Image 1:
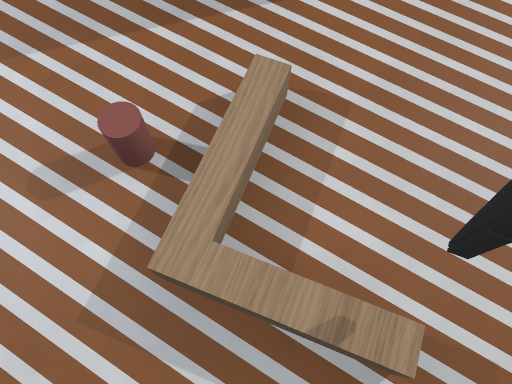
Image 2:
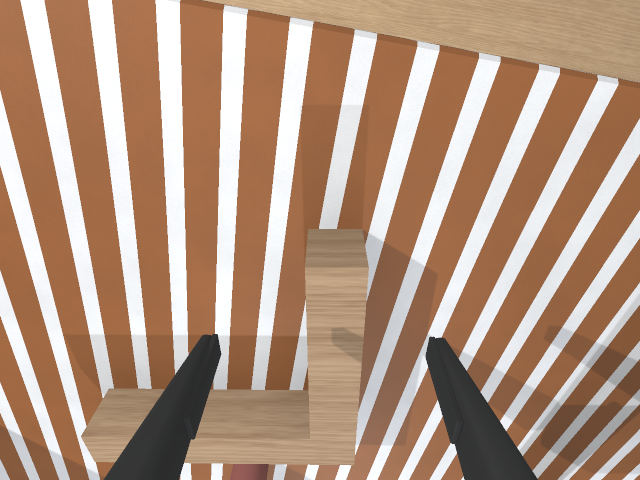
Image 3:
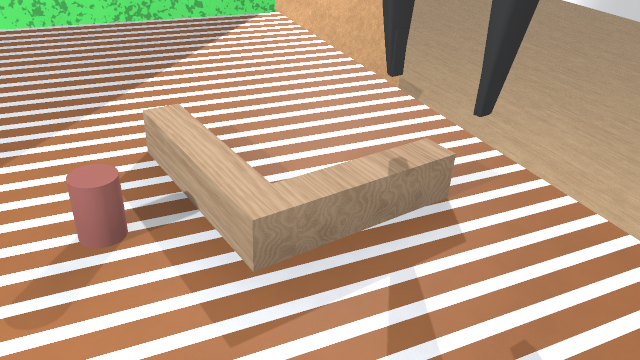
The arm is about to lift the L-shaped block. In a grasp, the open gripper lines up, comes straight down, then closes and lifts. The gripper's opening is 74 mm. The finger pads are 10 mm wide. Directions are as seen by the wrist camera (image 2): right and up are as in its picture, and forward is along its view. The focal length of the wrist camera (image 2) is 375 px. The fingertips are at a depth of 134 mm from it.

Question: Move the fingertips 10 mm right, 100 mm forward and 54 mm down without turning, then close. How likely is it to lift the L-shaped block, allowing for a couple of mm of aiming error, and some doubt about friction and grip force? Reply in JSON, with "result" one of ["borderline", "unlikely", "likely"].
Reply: {"result": "likely"}
